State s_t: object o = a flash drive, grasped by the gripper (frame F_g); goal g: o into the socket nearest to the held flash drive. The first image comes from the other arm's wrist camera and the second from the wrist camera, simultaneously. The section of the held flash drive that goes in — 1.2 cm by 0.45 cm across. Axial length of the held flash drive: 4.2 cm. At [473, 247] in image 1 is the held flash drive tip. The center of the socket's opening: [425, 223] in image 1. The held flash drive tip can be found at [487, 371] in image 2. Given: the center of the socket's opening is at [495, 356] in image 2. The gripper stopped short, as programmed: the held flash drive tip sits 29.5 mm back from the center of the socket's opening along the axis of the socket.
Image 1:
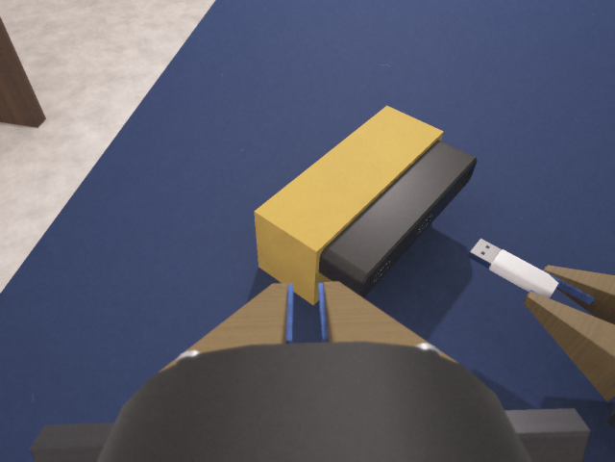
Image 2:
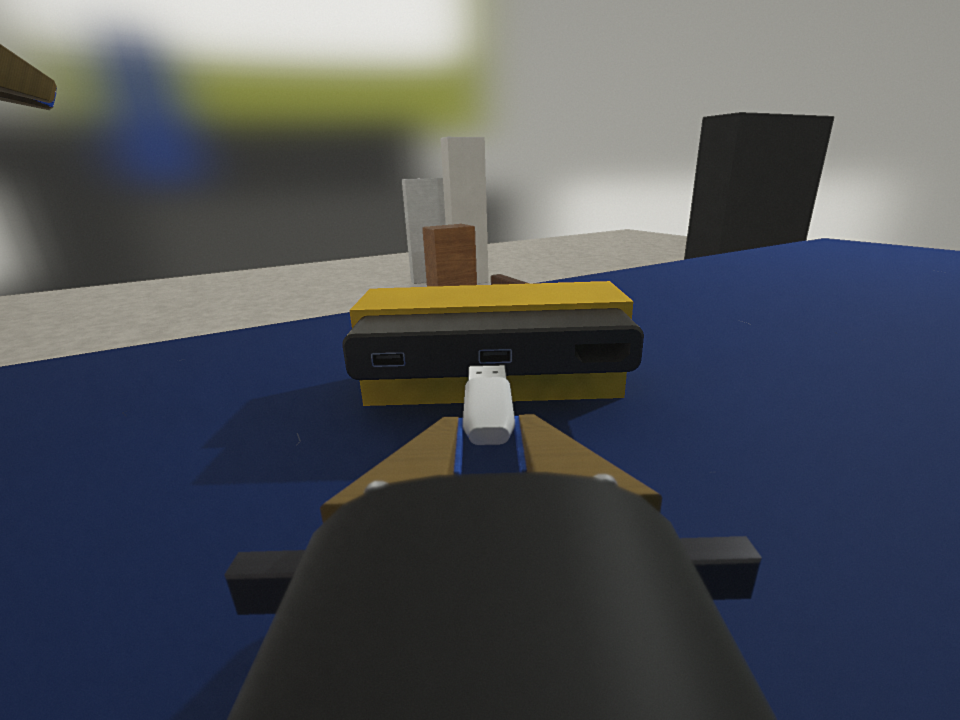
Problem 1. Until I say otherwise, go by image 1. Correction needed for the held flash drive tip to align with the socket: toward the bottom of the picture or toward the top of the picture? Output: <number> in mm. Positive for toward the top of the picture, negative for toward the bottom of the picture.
-1

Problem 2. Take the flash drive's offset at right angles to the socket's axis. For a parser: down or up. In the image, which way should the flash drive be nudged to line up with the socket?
down

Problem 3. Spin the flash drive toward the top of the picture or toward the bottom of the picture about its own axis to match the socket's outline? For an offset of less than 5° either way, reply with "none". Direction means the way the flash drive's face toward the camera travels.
none

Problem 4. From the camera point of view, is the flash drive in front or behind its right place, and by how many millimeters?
In front, 7 mm

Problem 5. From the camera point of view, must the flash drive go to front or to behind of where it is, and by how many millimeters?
To behind, 7 mm

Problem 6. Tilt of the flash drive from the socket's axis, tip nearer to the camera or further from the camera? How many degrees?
0°
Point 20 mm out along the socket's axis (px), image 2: [496, 376]
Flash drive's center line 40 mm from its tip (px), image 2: [489, 431]
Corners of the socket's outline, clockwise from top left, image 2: [479, 351], [510, 350], [510, 361], [480, 362]
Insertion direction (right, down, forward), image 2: [-0.01, -0.39, 0.92]
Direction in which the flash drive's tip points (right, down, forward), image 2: [-0.01, -0.39, 0.92]
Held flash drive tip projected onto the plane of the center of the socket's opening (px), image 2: [486, 342]
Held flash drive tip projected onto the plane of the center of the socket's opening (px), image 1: [424, 220]
